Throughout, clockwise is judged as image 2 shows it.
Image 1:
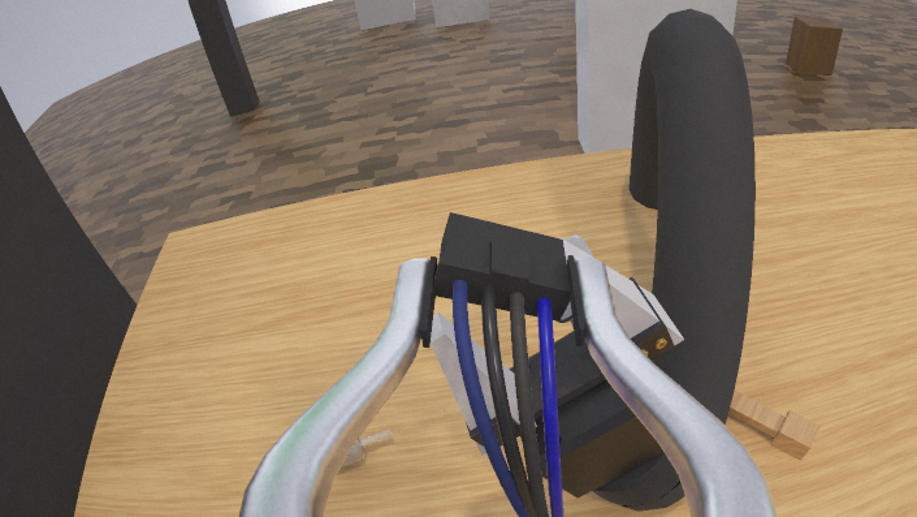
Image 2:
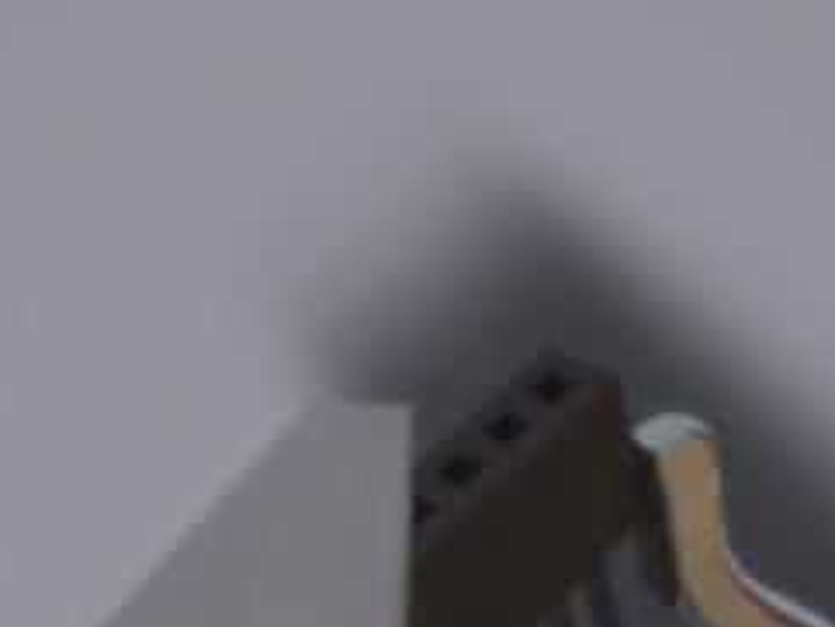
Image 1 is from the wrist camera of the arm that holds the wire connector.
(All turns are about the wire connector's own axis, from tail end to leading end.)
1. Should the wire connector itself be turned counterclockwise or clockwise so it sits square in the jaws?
Clockwise

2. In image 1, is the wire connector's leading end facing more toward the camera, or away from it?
Away

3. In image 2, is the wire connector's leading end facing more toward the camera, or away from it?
Toward

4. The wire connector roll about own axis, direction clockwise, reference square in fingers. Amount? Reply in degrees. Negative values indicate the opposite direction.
-17.0
